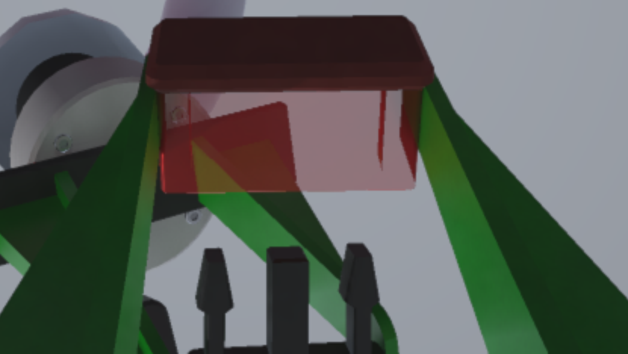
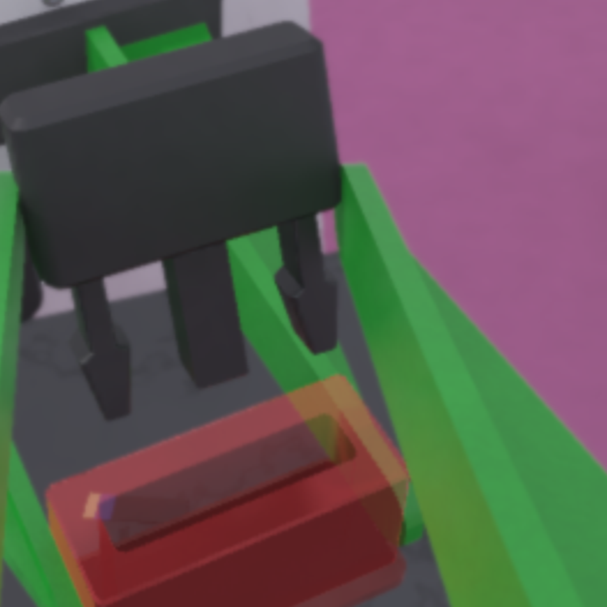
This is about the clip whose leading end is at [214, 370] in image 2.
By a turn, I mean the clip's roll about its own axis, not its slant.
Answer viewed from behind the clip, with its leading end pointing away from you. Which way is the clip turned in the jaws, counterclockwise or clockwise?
counterclockwise
